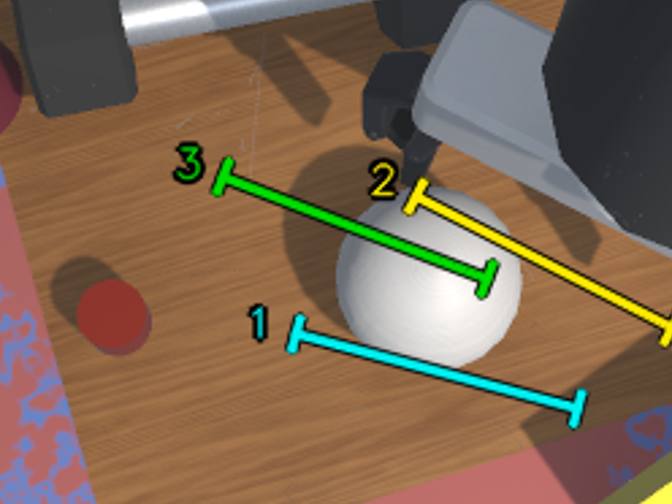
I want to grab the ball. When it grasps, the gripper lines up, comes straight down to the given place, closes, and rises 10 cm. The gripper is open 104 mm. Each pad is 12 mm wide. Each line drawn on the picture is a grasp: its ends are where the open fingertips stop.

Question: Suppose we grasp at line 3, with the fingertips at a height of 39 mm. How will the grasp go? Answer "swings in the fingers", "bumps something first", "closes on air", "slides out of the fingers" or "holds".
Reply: bumps something first
